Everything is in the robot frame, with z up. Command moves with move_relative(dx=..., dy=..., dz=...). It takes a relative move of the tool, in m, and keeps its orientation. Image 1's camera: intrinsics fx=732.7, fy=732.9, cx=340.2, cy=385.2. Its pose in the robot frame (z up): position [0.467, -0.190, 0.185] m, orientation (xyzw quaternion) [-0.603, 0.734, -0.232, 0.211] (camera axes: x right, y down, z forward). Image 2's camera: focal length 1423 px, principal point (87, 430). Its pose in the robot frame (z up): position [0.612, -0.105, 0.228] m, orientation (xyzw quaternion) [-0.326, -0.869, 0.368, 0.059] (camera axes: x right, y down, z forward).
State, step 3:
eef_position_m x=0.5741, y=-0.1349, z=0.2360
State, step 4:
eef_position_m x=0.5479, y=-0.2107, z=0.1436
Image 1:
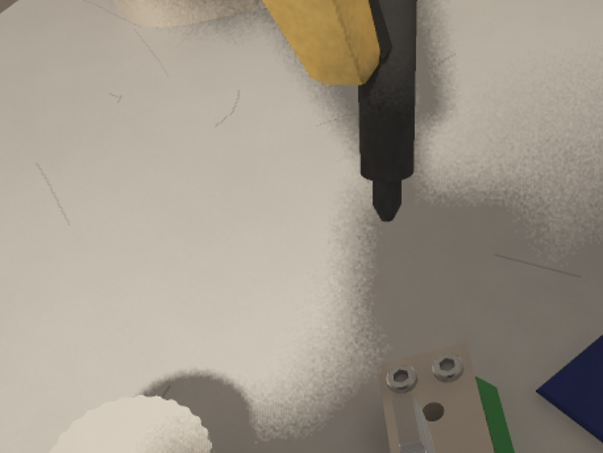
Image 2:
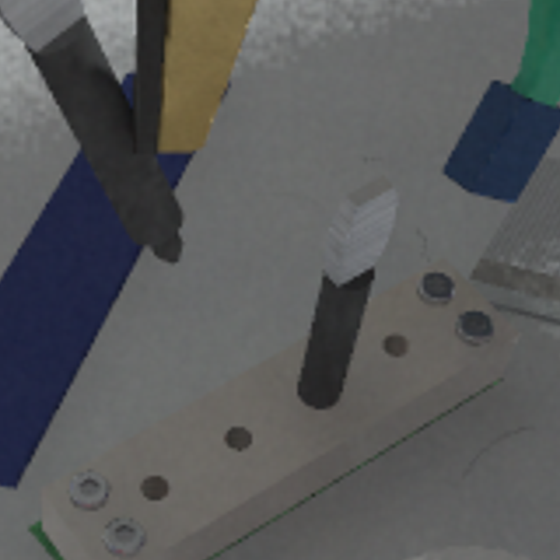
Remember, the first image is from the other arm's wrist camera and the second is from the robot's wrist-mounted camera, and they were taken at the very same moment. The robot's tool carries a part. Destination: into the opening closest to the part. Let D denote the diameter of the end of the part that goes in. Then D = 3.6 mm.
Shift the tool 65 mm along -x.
move_relative(dx=-0.0650, dy=0.0000, dz=0.0000)
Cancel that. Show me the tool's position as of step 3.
x=0.5741, y=-0.1349, z=0.2360
